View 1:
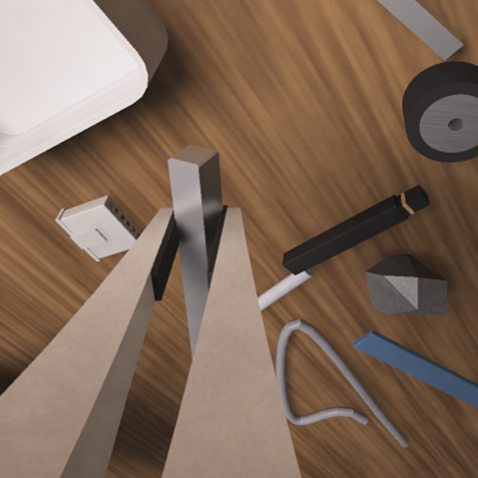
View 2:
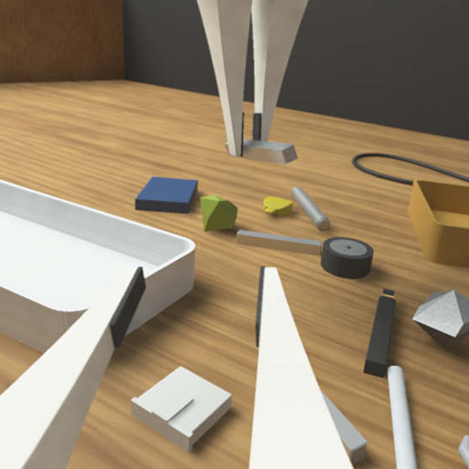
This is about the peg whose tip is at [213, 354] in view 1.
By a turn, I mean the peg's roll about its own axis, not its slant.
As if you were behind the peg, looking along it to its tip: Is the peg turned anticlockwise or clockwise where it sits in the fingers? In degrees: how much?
24.9° clockwise
